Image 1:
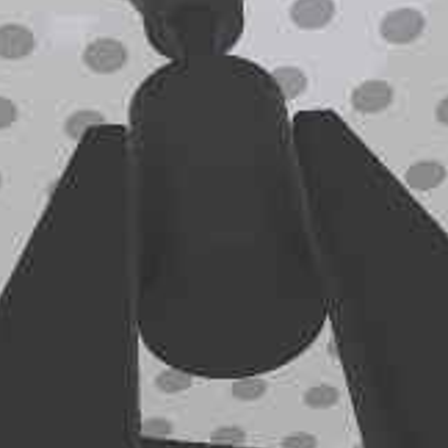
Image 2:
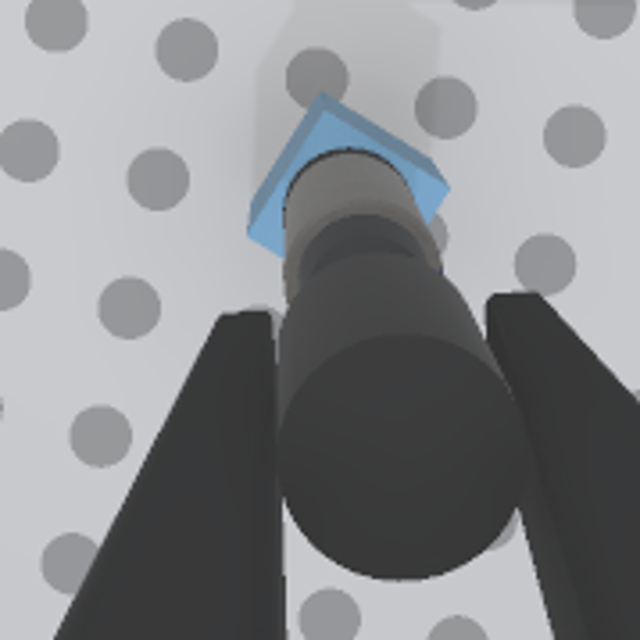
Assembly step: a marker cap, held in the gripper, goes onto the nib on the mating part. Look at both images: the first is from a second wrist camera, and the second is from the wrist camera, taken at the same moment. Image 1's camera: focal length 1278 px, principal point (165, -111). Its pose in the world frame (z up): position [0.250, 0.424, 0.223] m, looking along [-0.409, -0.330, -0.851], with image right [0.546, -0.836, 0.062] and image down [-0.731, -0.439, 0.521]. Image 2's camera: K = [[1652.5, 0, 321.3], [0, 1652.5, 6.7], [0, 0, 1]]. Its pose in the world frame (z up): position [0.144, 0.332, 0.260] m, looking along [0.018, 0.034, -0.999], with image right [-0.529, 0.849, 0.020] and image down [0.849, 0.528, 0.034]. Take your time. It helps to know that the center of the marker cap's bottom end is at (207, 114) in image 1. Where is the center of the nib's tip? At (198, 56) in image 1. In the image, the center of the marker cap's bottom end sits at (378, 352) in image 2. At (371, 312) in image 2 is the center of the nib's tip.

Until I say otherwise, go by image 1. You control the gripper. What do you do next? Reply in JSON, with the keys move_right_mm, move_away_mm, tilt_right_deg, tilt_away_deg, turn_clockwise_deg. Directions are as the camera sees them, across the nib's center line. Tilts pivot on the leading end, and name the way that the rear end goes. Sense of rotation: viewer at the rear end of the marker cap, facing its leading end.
{"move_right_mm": -0.1, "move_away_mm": 1.0, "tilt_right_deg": 0, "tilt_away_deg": 1, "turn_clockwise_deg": 0}
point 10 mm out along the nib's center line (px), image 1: (205, 108)
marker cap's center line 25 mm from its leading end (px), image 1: (227, 276)
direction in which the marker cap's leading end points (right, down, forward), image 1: [-0.05, -0.50, 0.86]
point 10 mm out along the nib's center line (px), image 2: (376, 336)
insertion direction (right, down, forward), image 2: [-0.02, -0.03, 1.00]
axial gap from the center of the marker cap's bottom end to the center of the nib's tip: 1.21 cm
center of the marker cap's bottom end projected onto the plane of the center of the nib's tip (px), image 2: (371, 322)
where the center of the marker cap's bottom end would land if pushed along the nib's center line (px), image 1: (198, 50)
